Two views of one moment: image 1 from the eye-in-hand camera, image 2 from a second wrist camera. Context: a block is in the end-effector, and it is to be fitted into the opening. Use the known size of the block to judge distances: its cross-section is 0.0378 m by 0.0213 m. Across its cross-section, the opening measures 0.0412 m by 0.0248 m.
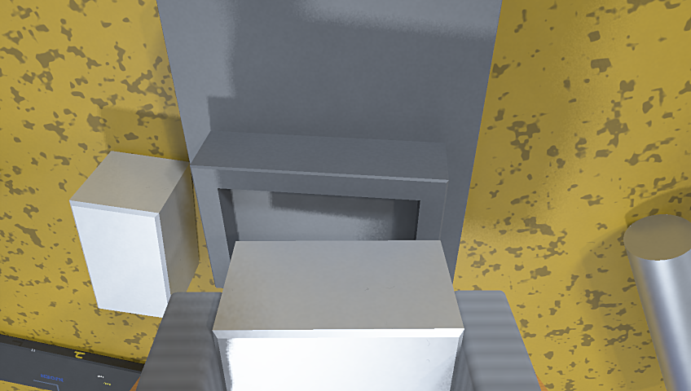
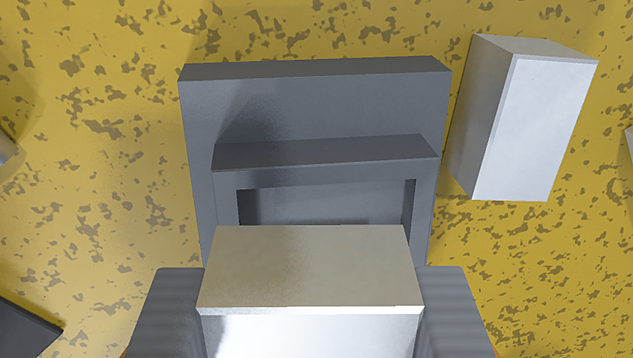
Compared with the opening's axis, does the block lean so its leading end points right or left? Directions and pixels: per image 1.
left

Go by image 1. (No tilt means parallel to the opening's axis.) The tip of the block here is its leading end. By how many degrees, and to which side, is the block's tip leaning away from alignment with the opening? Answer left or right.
5.7 degrees, left

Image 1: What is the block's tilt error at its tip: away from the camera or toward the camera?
The tip is off by 5.1° away from the camera.

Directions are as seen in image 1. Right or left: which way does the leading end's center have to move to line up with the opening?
left

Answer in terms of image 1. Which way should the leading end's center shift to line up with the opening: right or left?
left

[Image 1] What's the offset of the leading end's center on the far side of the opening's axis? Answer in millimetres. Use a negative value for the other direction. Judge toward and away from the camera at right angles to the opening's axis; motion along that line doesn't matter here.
-0.8

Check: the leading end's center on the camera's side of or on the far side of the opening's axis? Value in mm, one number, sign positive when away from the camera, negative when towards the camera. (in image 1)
-0.8
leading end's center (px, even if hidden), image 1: (338, 281)
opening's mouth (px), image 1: (319, 240)
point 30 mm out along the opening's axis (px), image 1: (294, 357)
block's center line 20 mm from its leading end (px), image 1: (338, 363)
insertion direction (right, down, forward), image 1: [0.10, -0.60, 0.80]
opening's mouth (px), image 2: (327, 229)
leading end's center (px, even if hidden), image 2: (310, 261)
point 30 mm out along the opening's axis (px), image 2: (350, 321)
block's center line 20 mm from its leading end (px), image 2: (310, 336)
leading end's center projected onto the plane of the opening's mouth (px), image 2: (304, 231)
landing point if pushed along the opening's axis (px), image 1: (344, 241)

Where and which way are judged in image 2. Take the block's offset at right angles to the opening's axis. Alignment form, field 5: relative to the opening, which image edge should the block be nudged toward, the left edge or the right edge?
Right edge

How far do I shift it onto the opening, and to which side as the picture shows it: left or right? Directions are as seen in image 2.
5.4 mm to the right

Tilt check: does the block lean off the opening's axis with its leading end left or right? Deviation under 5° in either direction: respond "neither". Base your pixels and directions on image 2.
right

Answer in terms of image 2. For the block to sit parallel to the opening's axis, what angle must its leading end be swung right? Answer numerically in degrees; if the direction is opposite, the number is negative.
-7.0
